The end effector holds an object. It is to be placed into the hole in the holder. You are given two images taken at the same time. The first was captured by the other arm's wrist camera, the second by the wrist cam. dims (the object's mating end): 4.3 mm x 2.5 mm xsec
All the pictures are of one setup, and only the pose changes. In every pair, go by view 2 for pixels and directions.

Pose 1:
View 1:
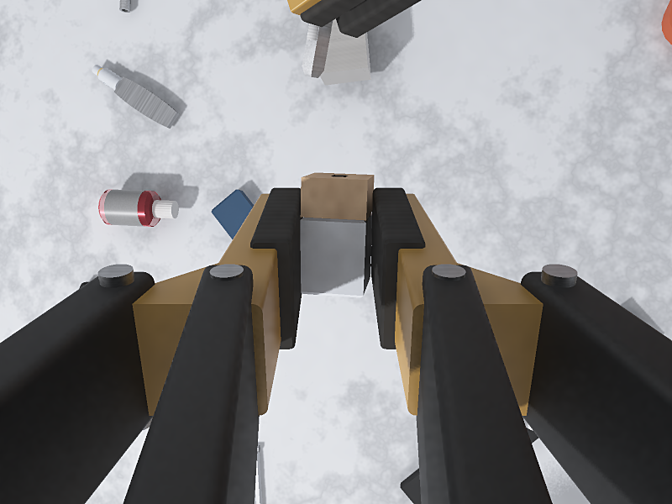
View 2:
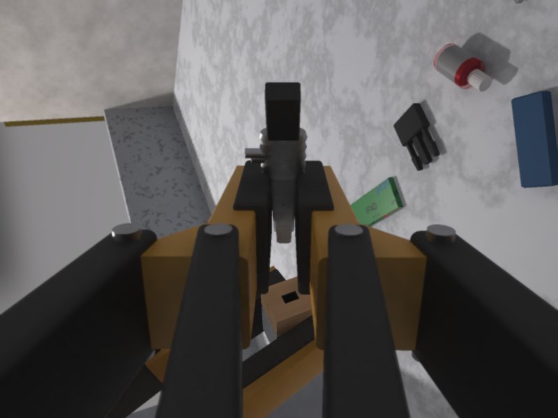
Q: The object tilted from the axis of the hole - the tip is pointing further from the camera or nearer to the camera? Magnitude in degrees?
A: Further, 12°
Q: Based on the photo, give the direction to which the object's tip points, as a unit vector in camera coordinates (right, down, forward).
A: [0.01, 0.56, 0.83]

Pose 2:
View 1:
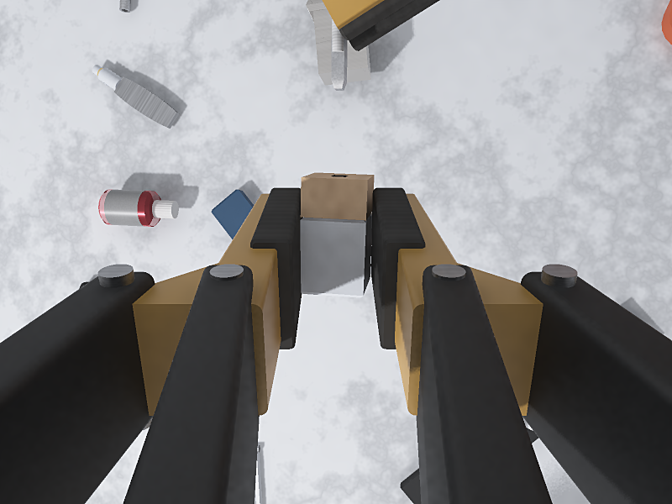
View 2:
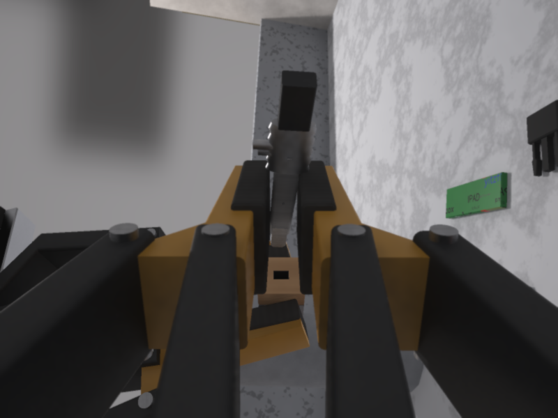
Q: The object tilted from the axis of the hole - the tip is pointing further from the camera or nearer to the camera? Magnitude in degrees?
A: Nearer, 2°
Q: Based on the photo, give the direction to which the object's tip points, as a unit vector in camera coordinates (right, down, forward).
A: [-0.08, 0.63, 0.78]
